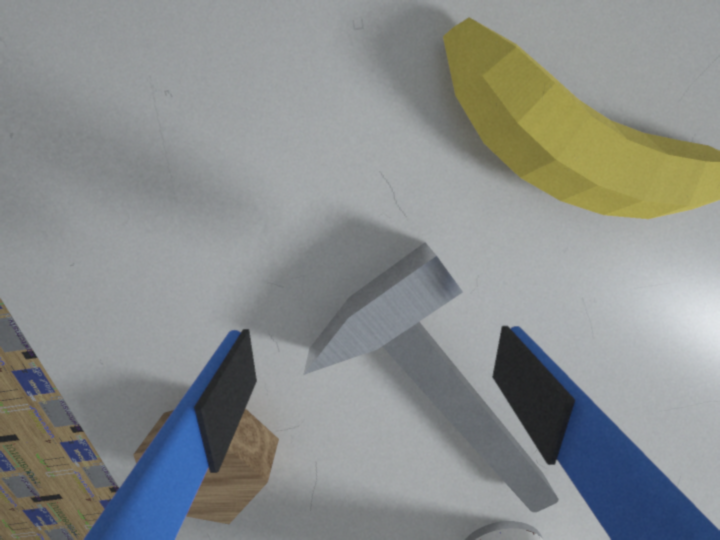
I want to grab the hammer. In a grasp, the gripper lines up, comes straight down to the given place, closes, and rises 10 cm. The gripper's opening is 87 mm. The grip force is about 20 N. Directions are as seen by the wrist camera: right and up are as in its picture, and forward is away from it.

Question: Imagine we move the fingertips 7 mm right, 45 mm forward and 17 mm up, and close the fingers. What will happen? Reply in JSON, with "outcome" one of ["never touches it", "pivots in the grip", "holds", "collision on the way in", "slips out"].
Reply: {"outcome": "holds"}

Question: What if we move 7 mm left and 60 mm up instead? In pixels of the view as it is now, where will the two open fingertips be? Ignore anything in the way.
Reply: (234, 186) and (477, 185)

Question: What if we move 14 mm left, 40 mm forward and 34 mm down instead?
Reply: (253, 402) and (431, 398)
